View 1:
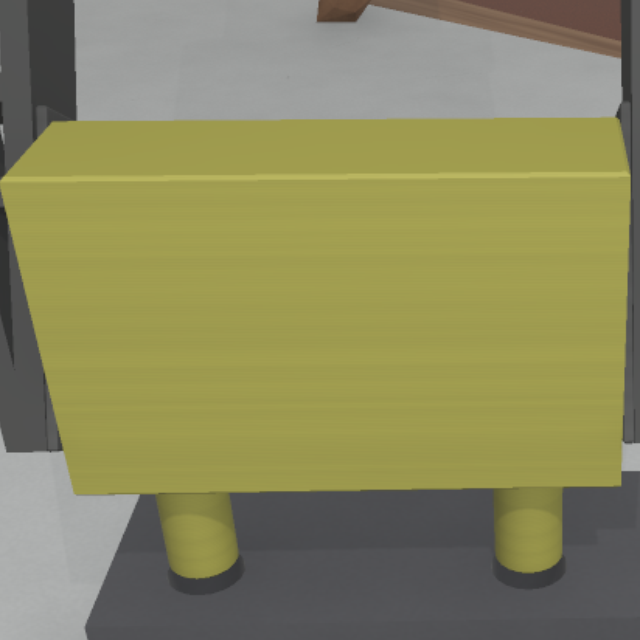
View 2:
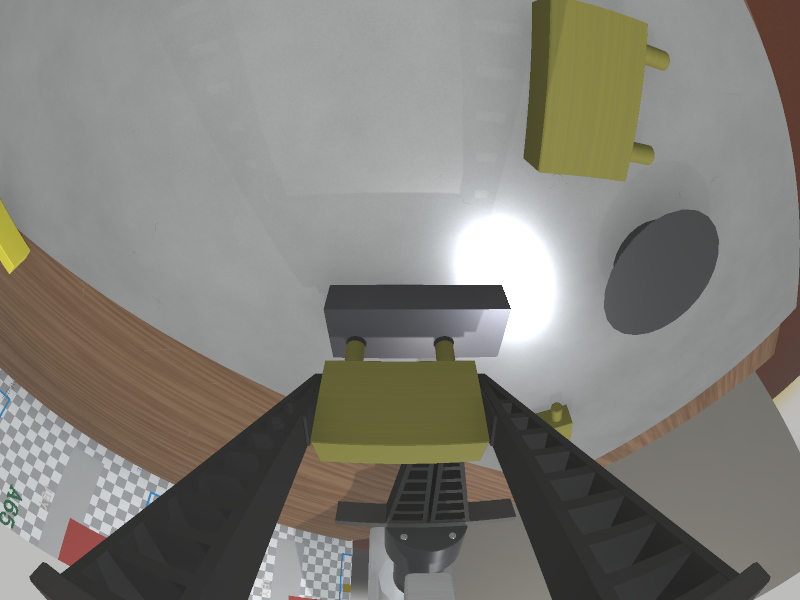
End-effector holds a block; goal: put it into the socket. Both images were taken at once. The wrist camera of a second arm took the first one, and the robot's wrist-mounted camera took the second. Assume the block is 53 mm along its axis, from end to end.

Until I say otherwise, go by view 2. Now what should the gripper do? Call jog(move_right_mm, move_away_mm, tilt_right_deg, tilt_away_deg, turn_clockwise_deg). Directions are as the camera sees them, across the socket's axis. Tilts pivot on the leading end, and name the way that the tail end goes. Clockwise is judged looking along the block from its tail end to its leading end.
jog(0.0, 0.0, 0, 0, 0)

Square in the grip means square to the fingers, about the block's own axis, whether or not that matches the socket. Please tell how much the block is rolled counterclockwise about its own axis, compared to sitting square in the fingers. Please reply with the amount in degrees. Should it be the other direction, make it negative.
0.0

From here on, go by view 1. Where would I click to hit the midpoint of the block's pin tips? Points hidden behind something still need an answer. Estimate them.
[367, 558]

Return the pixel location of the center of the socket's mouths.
[368, 567]

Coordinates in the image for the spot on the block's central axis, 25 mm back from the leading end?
[350, 384]

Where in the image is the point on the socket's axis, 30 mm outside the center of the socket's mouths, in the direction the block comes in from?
[347, 357]

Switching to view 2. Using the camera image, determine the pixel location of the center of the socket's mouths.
[399, 343]

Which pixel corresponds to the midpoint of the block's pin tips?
[399, 346]

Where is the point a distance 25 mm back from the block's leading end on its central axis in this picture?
[399, 391]

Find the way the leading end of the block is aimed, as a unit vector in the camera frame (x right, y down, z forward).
[0.00, -0.63, 0.77]

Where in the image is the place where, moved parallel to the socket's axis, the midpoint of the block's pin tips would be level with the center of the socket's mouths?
[399, 343]

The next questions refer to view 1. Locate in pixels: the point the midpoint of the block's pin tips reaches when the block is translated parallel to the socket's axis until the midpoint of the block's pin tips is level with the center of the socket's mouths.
[368, 567]
